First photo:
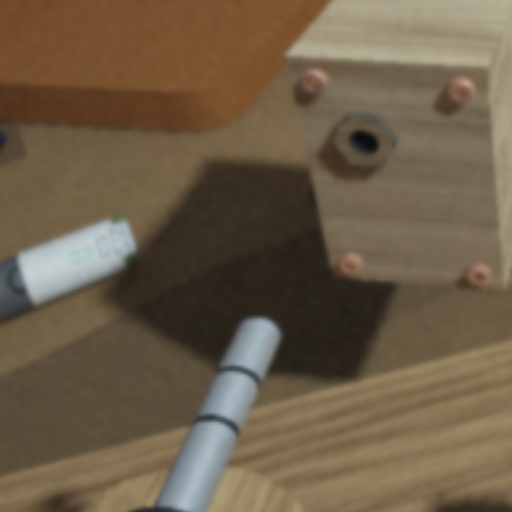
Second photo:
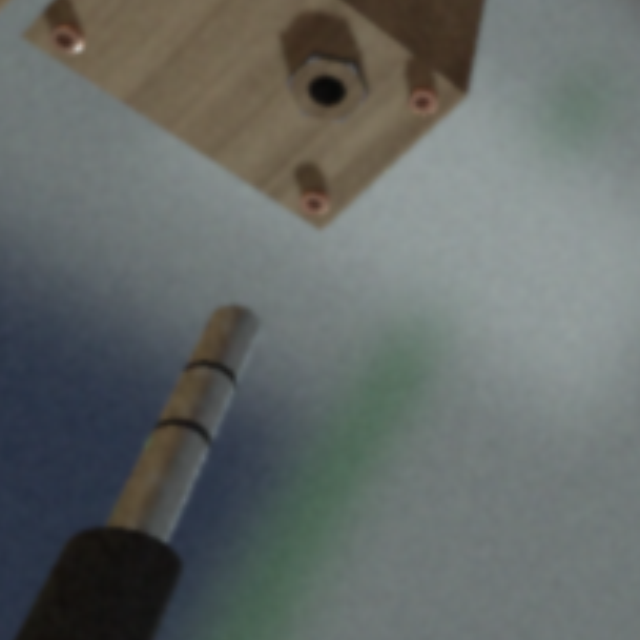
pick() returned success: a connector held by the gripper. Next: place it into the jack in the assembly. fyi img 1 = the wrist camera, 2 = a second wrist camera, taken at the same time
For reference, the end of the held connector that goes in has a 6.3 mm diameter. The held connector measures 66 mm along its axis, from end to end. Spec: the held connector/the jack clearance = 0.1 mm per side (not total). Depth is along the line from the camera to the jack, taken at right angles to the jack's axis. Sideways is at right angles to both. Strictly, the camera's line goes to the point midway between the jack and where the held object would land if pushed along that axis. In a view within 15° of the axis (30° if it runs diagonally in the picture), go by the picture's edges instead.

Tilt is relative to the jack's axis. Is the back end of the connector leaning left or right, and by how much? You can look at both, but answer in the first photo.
Right, 5.2°

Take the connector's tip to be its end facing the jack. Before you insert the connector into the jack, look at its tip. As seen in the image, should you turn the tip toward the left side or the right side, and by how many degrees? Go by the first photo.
The right side, 5.2 degrees

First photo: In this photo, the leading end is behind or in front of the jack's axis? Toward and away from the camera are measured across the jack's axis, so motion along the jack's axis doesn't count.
in front

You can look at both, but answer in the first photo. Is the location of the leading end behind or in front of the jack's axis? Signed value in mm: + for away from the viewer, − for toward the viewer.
-2.6
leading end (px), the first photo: (261, 328)
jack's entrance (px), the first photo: (363, 142)
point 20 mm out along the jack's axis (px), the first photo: (324, 209)
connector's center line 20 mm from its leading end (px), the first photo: (204, 454)
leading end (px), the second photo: (239, 316)
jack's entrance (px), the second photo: (327, 90)
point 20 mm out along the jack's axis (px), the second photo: (296, 162)
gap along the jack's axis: 48.3 mm
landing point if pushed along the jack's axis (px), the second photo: (327, 104)
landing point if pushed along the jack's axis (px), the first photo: (372, 136)

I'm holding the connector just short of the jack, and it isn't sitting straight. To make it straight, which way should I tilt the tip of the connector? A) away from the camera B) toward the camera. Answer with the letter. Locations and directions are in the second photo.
A

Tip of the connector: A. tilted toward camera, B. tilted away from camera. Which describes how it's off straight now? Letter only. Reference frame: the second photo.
A

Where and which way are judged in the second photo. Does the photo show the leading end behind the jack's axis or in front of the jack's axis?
behind

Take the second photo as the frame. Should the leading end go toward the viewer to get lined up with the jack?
yes

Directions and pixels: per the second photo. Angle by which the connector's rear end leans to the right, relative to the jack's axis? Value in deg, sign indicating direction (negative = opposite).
-2.3

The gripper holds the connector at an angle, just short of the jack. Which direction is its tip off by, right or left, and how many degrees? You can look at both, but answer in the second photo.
Right, 2.3 degrees
